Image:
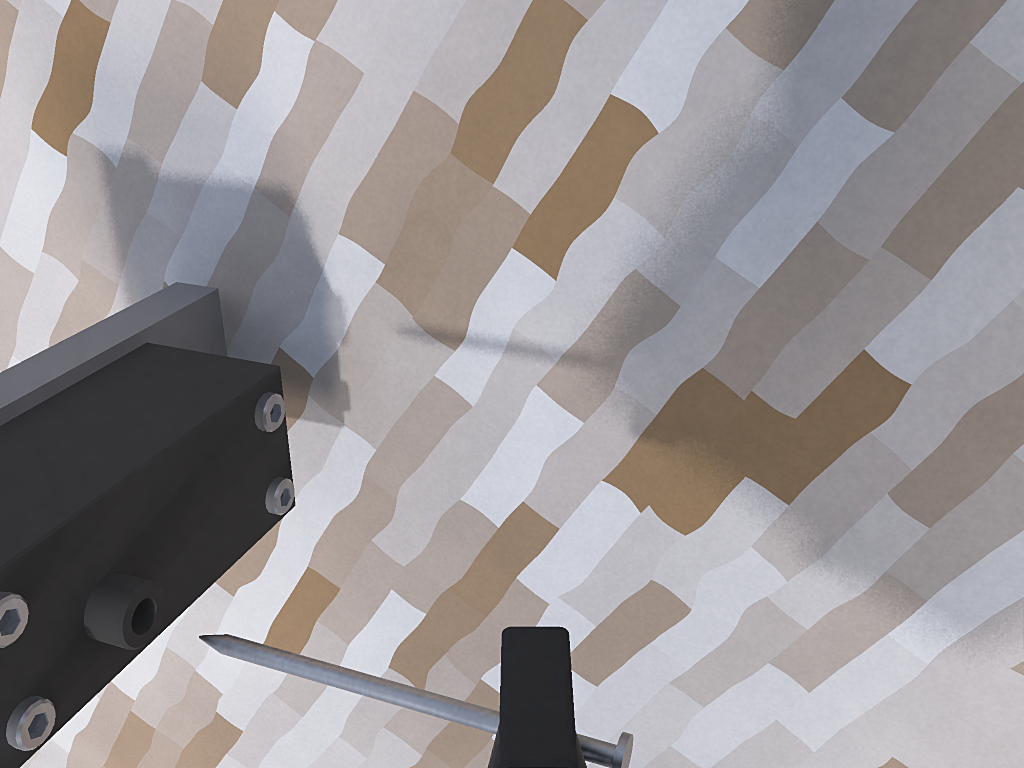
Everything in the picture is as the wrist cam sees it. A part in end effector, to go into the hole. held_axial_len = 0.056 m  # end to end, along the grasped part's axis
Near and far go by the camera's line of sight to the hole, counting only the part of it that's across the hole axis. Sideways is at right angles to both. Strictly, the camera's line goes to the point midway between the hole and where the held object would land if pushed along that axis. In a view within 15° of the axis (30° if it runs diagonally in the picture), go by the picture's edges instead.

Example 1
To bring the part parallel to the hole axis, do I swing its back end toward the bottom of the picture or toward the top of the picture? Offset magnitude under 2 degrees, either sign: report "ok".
ok
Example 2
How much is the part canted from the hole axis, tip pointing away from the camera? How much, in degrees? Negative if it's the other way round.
0
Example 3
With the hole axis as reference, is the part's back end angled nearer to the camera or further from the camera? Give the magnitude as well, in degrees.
0 degrees
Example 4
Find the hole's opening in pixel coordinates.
(144, 616)
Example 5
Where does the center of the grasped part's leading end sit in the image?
(199, 636)
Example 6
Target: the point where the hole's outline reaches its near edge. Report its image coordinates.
(133, 613)
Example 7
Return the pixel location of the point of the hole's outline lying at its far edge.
(155, 619)
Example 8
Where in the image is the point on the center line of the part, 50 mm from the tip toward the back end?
(576, 745)
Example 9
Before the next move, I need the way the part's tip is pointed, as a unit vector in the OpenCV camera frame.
[-0.93, -0.16, 0.32]
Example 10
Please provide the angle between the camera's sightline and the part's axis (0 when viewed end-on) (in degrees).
58 degrees
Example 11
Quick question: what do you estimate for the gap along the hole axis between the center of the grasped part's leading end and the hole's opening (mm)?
8.9 mm
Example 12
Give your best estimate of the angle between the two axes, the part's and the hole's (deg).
0 degrees
